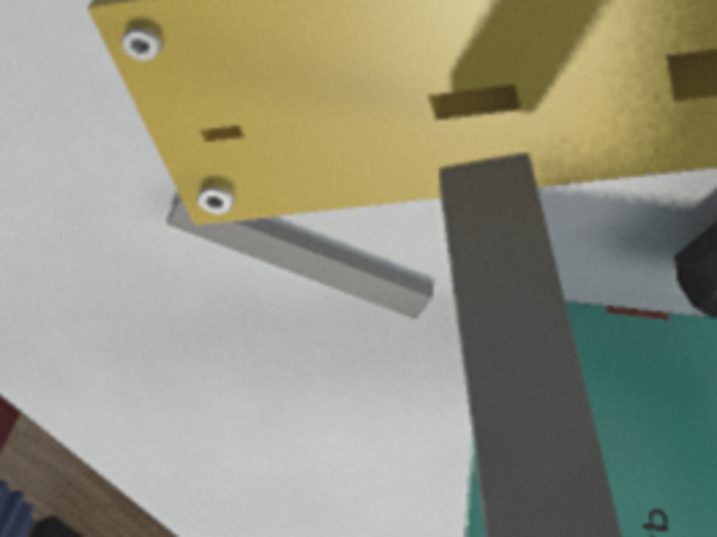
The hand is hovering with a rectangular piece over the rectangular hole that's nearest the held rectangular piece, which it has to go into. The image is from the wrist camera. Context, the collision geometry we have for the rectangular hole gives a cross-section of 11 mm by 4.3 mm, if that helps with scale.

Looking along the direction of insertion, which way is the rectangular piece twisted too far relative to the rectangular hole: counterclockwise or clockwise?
clockwise

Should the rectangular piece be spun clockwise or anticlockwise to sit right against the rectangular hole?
anticlockwise

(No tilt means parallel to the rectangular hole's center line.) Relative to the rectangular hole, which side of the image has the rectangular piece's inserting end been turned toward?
Left

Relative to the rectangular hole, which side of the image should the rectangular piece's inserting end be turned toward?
Right

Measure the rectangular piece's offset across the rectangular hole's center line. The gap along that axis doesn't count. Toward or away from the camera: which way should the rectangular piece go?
Toward the camera

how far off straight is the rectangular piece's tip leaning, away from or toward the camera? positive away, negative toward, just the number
-4°

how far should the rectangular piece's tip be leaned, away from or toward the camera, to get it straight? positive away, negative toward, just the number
+4°

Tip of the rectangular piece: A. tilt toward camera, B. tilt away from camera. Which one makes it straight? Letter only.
B

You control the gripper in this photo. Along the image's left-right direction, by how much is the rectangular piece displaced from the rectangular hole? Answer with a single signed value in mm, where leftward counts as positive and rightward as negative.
-1.8 mm
